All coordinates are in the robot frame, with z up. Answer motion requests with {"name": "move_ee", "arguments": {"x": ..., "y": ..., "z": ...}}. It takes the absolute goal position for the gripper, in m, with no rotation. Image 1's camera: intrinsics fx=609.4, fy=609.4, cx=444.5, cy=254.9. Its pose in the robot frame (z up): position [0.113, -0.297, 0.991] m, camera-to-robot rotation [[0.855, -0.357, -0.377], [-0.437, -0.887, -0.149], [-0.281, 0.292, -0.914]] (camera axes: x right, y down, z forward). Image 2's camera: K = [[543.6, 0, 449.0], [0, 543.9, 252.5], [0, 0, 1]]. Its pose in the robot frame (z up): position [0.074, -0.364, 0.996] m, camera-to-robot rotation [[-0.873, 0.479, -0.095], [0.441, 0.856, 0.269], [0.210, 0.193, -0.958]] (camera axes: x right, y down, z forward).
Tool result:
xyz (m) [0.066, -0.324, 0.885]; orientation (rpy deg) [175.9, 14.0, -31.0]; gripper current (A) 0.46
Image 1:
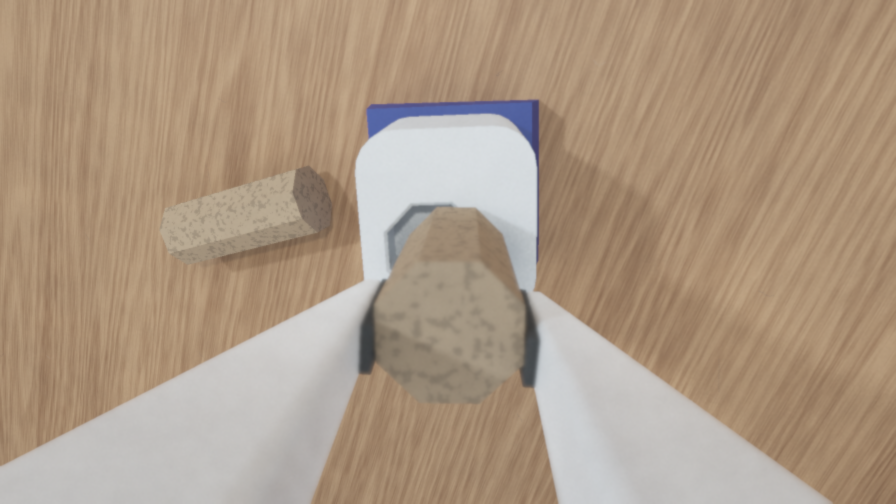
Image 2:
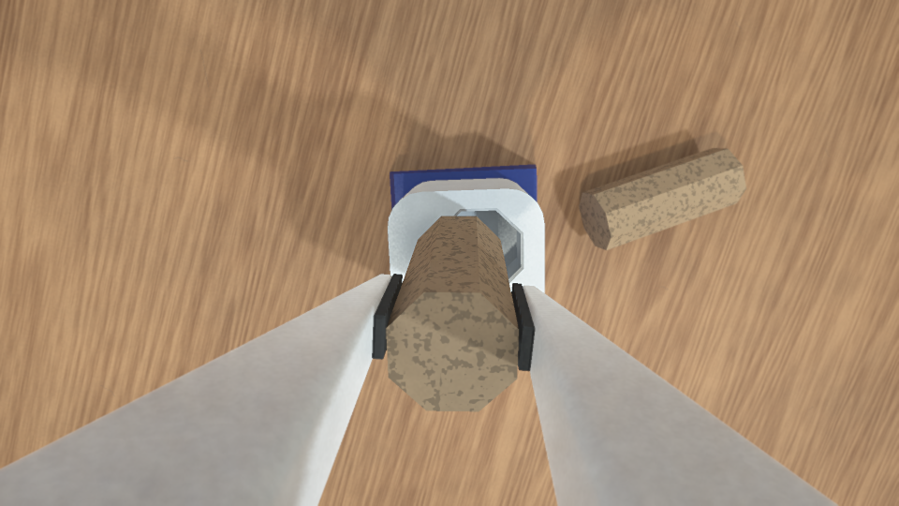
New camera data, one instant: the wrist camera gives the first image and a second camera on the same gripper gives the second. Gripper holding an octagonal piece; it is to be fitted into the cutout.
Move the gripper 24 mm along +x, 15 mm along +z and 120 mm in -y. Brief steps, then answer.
Now at [0.066, -0.324, 0.885]
Move by [0.024, -0.120, 0.015]
x: 0.066 + 0.024 = 0.090
y: -0.324 - 0.120 = -0.444
z: 0.885 + 0.015 = 0.900
=> {"name": "move_ee", "arguments": {"x": 0.090, "y": -0.444, "z": 0.900}}
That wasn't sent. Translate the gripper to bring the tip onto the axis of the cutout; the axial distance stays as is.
{"name": "move_ee", "arguments": {"x": 0.061, "y": -0.322, "z": 0.886}}
